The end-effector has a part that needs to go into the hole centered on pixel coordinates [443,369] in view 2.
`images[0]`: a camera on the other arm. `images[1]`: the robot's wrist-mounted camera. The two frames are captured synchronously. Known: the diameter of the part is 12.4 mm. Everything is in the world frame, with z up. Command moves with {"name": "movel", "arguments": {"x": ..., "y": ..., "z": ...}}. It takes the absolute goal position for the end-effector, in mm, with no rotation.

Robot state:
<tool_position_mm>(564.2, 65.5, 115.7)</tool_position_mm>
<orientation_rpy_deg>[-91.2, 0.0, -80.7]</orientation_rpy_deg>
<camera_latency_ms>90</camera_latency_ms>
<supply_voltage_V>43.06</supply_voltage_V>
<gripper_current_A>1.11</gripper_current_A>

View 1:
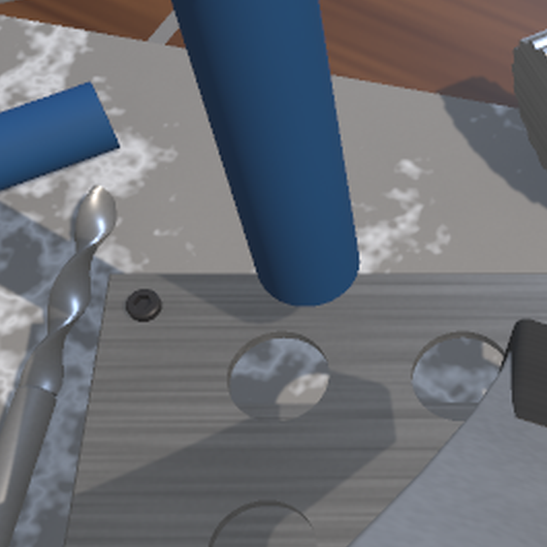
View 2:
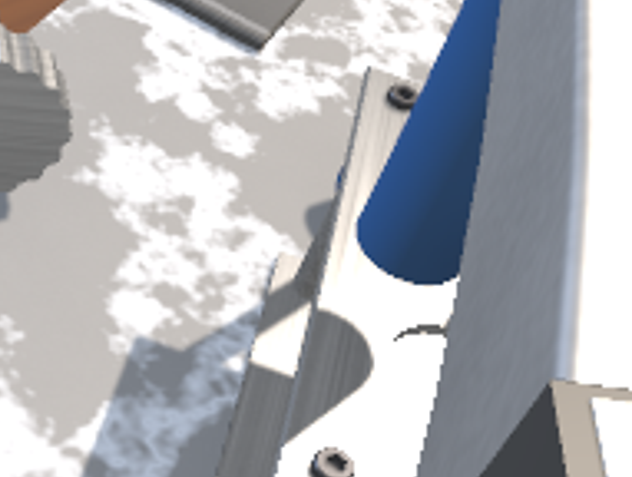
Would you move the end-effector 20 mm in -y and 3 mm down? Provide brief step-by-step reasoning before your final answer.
Now at (564.2, 65.5, 115.7)
Move by (0.0, -20.0, -3.0)
x: 564.2 + 0.0 = 564.2
y: 65.5 - 20.0 = 45.5
z: 115.7 - 3.0 = 112.7
So: {"name": "movel", "arguments": {"x": 564.2, "y": 45.5, "z": 112.7}}
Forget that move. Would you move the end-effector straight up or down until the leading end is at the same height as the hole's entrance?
{"name": "movel", "arguments": {"x": 564.2, "y": 65.5, "z": 103.6}}
